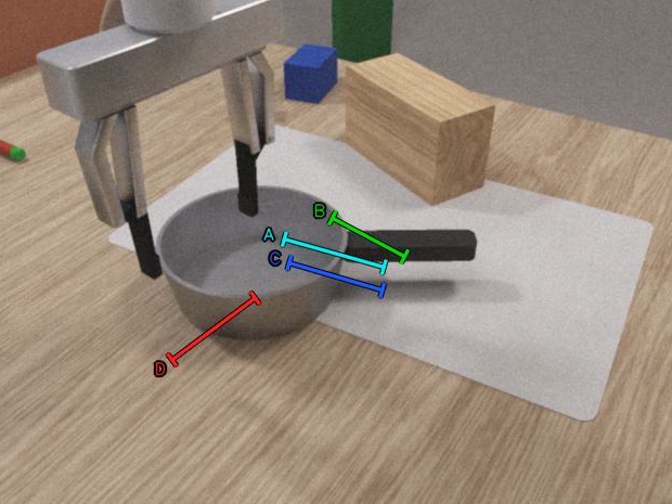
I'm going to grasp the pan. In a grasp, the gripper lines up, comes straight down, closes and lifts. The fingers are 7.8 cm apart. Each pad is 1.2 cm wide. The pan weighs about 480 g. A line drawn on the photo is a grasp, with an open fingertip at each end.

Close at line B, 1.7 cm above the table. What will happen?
A finger hits the pan on the way in.
